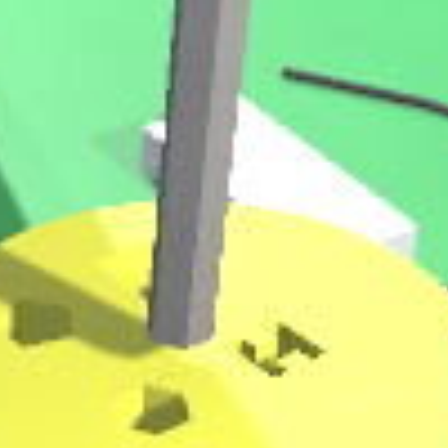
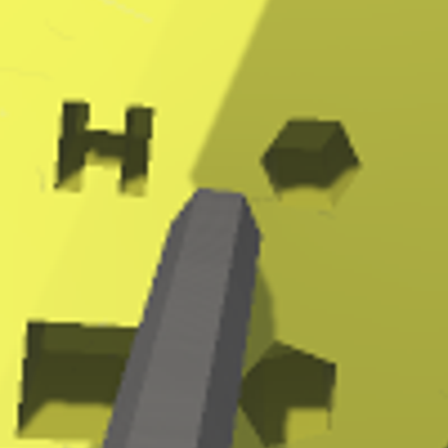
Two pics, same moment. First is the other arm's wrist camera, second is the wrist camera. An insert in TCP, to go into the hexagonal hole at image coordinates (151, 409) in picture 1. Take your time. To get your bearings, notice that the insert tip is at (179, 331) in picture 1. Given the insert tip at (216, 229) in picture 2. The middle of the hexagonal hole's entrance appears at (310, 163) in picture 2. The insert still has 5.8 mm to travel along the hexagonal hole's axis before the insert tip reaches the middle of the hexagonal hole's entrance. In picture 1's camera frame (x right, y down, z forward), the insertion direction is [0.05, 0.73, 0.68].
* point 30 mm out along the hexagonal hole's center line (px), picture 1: (160, 240)
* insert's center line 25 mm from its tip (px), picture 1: (194, 183)
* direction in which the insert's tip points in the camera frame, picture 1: [0.01, 0.78, 0.63]
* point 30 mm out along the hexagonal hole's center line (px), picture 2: (326, 256)
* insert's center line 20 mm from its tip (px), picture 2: (199, 303)
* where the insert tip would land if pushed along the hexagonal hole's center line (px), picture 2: (216, 212)
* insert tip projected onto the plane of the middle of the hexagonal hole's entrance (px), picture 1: (177, 362)

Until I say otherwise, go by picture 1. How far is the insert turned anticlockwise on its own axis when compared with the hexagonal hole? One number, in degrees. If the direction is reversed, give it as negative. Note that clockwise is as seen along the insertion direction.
-1

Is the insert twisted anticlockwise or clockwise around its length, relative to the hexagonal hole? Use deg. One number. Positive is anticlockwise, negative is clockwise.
-1

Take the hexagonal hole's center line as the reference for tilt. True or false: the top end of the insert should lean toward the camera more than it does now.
True

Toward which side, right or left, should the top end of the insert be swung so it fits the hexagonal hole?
left

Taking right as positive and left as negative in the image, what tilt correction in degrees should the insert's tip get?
2°

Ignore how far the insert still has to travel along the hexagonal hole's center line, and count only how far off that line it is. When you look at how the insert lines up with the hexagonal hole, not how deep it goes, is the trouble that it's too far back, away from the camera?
Yes

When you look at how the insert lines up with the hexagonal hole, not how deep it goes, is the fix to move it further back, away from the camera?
No
